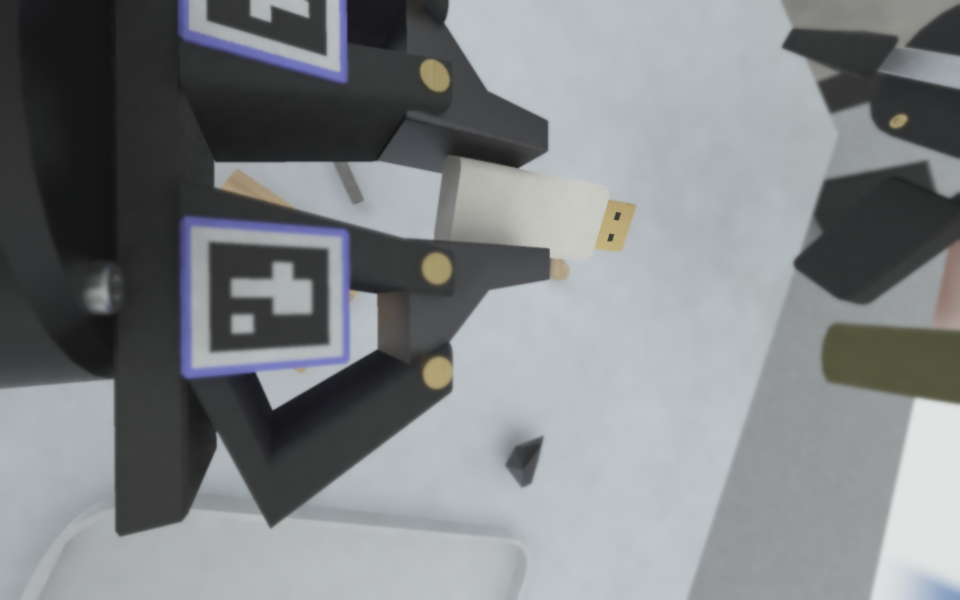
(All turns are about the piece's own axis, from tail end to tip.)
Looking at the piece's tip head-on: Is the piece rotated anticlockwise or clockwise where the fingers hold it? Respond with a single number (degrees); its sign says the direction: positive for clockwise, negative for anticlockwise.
-23
